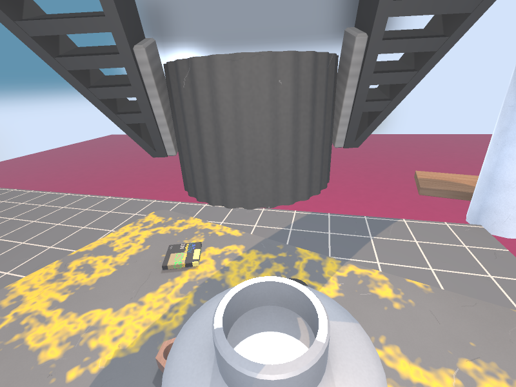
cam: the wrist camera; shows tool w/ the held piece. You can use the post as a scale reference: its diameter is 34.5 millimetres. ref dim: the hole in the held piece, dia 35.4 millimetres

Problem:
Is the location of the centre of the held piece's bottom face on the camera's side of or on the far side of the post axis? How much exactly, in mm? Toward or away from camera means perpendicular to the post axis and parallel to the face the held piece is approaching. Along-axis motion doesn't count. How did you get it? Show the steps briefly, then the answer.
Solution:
Bottom at (256, 177), post at (270, 315)
Gap along the axis ≈ 38.2 mm
Pushed straight on, it lands at (261, 278)
Its miss has a component of 36.5 px away from the camera
Scale that way ≈ 2.39 px/mm
Offset = 36.5 / 2.39 = 15.3 mm
Answer: far side, 15.3 mm

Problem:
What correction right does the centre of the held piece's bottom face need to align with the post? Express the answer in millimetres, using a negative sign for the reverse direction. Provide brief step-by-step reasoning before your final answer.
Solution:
Bottom at (256, 177), post at (270, 315)
Gap along the axis ≈ 38.2 mm
Pushed straight on, it lands at (261, 278)
Its miss has a component of 7.2 px left
Scale that way ≈ 3.08 px/mm
Offset = 7.2 / 3.08 = 2.3 mm
Answer: 2.3

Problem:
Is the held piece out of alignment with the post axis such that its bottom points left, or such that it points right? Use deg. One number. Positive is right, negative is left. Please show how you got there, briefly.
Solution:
Bottom at (256, 177)
30 mm back along its center line: (250, 62)
If it were straight, that would be at (250, 62)
The difference has a component of 0.0 px left
At about 4.05 px/mm, that's 0.0 / 4.05 = 0.0 mm
Its rear end leans asin(0.0 / 30) = 0° that way
Answer: 0
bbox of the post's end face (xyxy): [214, 276, 327, 374]
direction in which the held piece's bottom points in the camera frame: [0.05, 0.92, 0.39]
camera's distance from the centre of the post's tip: 8.3 cm
